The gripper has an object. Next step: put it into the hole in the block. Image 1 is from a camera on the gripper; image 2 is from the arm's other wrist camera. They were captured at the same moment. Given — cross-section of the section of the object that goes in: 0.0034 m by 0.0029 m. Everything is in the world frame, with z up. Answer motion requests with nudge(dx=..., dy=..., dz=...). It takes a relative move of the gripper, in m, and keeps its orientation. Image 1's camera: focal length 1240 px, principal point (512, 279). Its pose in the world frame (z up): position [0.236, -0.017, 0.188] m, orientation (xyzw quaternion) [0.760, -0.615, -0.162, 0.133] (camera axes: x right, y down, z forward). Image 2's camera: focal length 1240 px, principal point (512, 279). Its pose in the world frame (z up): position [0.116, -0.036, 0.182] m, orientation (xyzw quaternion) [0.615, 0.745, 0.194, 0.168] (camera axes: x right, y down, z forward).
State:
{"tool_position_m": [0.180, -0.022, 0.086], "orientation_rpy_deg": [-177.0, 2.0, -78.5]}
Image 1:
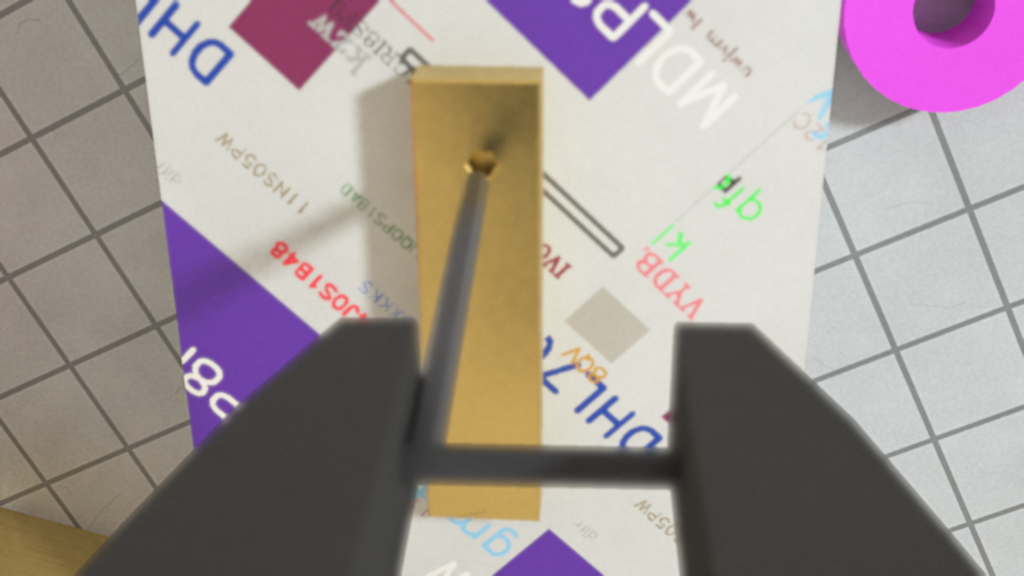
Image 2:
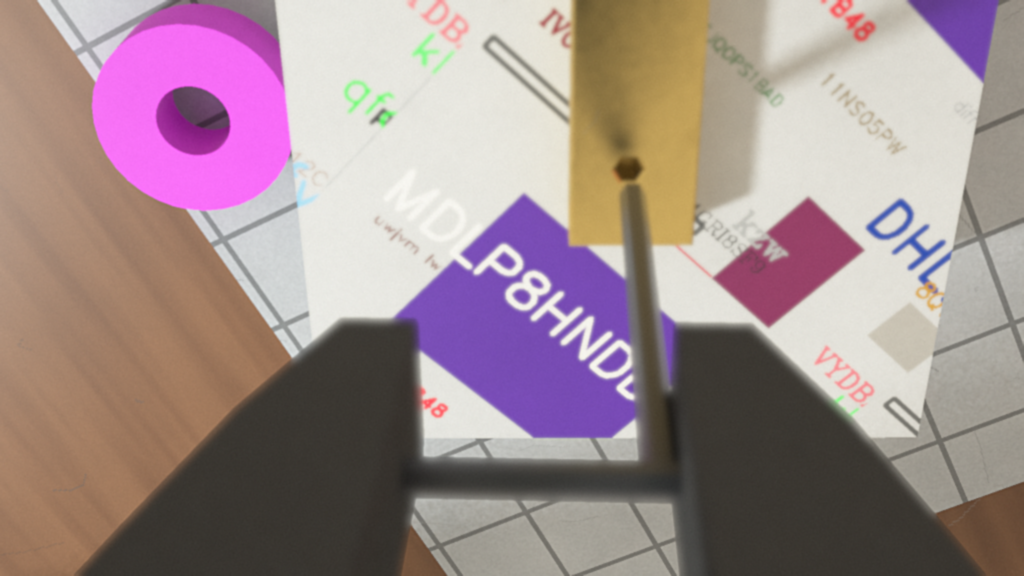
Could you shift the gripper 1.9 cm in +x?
nudge(dx=0.019, dy=0.000, dz=0.000)
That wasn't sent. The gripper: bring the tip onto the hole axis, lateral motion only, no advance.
nudge(dx=0.000, dy=0.000, dz=0.000)
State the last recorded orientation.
[-177.0, 2.0, -78.5]
